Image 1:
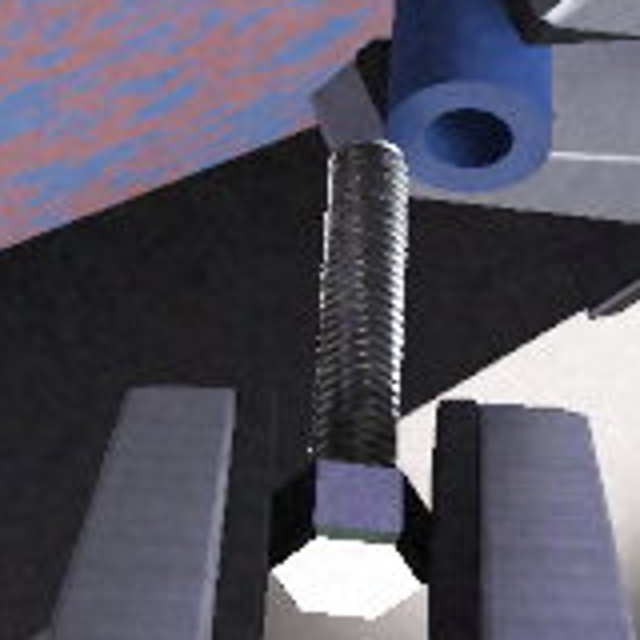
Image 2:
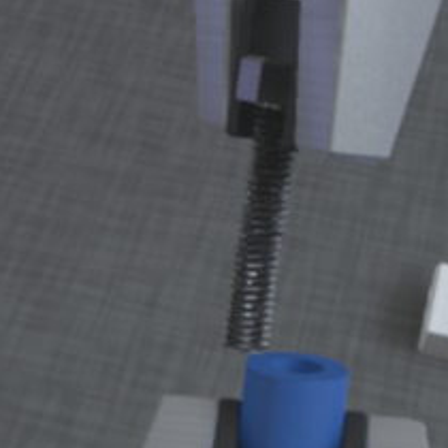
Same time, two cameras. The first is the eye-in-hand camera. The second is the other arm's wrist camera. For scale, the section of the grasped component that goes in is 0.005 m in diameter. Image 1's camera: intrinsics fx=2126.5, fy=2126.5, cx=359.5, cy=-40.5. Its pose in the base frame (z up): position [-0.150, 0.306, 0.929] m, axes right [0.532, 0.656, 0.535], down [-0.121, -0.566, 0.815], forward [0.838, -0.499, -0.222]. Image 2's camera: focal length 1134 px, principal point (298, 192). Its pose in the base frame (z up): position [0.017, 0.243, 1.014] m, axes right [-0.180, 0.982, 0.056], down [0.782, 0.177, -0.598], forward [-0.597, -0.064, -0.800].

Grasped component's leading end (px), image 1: (369, 162)
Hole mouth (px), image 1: (468, 138)
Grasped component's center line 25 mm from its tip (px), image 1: (351, 499)
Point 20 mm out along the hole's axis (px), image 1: (459, 410)
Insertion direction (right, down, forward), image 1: [0.06, -0.69, 0.72]
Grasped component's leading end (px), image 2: (244, 348)
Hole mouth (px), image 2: (297, 365)
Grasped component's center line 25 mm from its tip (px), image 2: (279, 109)
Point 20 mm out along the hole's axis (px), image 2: (316, 168)
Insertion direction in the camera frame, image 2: [-0.10, 0.99, 0.12]
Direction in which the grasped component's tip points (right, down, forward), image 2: [-0.15, 0.98, 0.10]
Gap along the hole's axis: 0.3 mm
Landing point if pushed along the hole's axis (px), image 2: (244, 351)
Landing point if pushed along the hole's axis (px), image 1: (369, 159)
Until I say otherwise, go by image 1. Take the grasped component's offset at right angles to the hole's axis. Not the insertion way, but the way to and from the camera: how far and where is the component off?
2.5 mm too far from the camera
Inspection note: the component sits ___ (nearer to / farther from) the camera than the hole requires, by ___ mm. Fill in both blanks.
Farther from, 2.5 mm
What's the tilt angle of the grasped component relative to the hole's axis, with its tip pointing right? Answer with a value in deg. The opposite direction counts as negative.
-1
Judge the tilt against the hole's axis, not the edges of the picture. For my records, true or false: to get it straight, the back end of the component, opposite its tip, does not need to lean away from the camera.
False
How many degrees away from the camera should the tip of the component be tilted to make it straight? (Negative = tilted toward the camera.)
-3°
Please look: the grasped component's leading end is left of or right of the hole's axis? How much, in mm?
Left, 6.1 mm
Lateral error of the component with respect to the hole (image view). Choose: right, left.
Left
